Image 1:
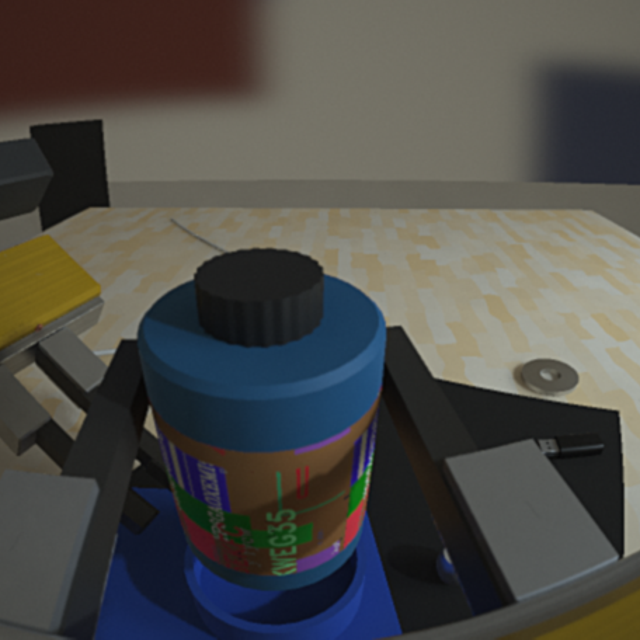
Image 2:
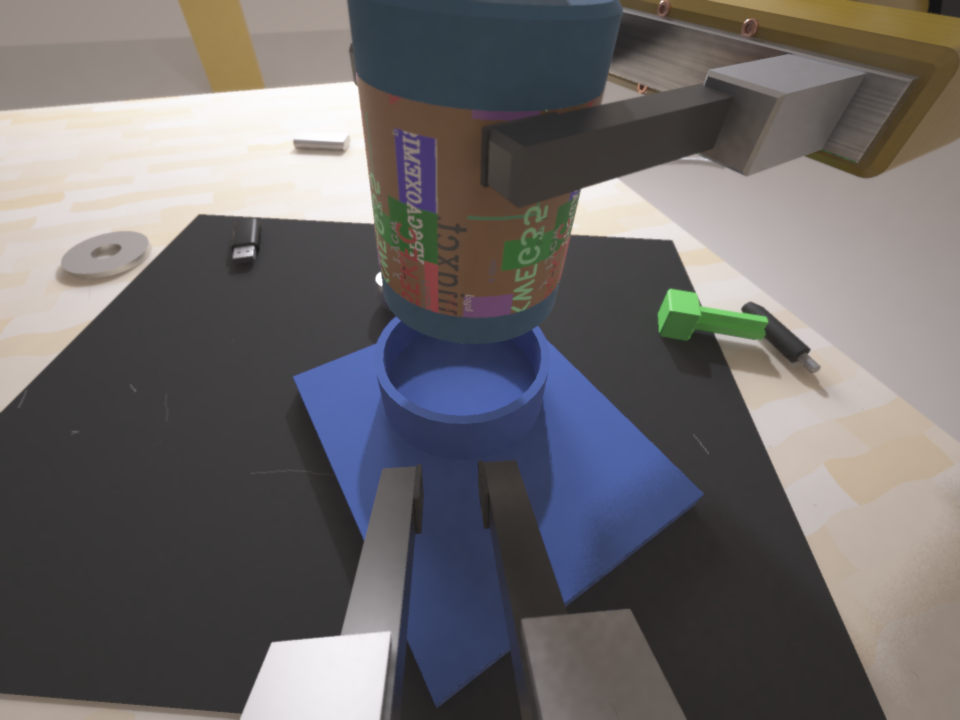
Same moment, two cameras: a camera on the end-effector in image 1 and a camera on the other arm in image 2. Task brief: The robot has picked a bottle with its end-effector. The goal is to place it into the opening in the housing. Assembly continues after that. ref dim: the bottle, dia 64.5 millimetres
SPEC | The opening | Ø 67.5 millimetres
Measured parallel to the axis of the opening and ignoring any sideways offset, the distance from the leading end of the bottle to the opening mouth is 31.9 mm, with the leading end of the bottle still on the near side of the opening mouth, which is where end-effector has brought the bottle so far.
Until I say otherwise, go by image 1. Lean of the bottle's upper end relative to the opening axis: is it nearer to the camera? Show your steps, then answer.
Bottom at [273, 518]
50 mm back along its center line: [266, 423]
If it were straight, that would be at [265, 418]
The difference has a component of 4.6 px nearer to the camera
At about 2.08 px/mm, that's 4.6 / 2.08 = 2.2 mm
Its upper end leans asin(2.2 / 50) = 3° that way, so its bottom points further from the camera
=> yes
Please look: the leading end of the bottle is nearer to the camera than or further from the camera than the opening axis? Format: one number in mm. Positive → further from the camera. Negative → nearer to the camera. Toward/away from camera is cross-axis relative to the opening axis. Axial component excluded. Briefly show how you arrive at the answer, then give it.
Image 1: bottom at [273, 518], opening at [274, 556]
Image 2: bottom at [469, 288], opening at [462, 350]
Let g be the gap along the axis, d the offset away from image 1's camera, and s the offset to the right in image 1
s ≈ 0.5 mm
In image 1 it looks 14.7 mm out along the axis: 0.55 g + 0.83 d = 14.7
In image 2 it looks 23.5 mm out along the axis: 0.68 g - 0.37 d + 0.63 s = 23.5
Solving: g = 32.1 mm, d = -3.6 mm
=> -3.6
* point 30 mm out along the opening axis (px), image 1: [271, 514]
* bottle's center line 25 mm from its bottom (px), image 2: [473, 228]
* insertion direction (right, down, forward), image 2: [-0.02, 0.69, 0.73]
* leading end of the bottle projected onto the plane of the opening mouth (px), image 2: [469, 346]
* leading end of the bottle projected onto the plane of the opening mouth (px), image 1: [276, 563]
